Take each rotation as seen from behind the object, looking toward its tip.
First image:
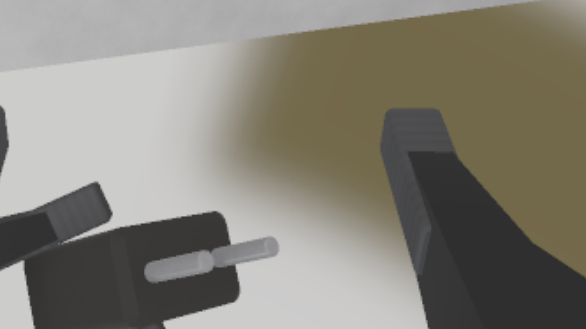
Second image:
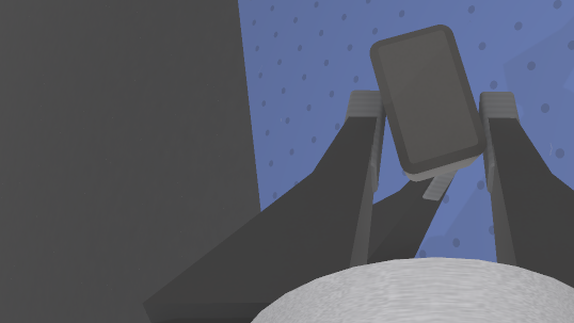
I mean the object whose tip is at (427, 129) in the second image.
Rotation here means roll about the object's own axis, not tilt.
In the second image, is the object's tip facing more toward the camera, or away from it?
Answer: Away
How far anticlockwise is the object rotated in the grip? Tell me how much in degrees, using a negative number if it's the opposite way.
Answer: +17
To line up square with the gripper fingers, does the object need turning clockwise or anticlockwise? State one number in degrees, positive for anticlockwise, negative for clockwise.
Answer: -17
